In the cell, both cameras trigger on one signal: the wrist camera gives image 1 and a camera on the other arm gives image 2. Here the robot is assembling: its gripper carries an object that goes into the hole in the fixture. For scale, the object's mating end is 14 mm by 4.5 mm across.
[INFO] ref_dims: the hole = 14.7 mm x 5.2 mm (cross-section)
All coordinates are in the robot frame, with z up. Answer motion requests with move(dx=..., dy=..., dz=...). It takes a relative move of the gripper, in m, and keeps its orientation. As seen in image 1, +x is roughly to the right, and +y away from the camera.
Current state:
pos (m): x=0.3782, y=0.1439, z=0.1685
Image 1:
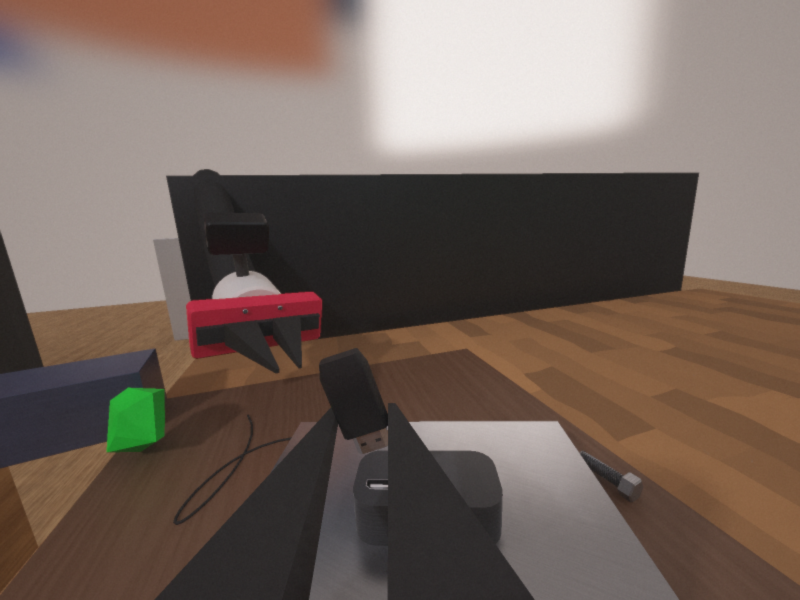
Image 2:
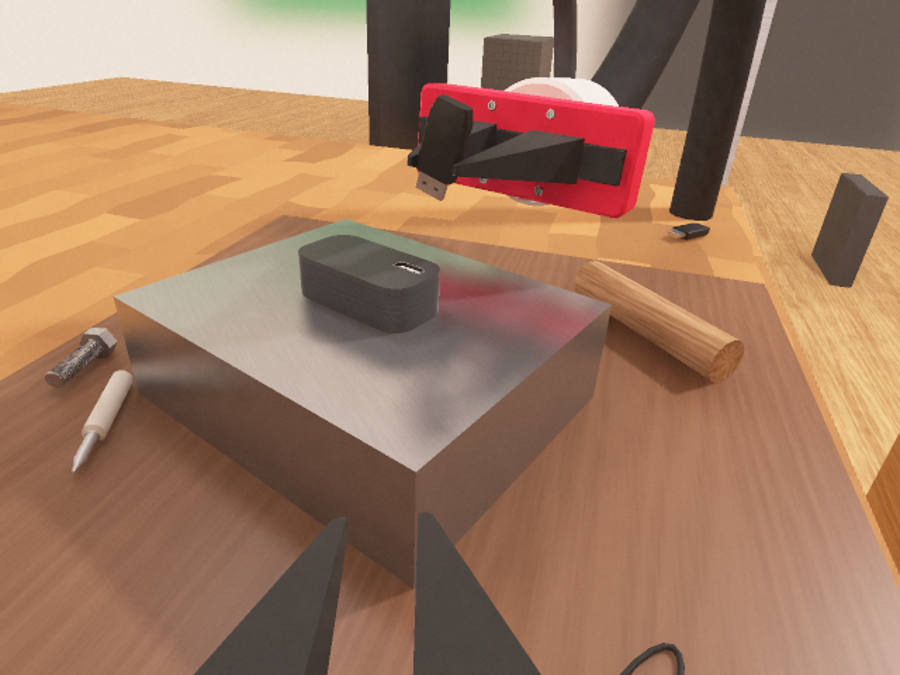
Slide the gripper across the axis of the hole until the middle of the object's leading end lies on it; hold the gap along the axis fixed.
move(dx=-0.0001, dy=0.0146, dz=0.0000)
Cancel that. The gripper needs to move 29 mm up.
move(dx=0.0000, dy=0.0000, dz=0.0290)
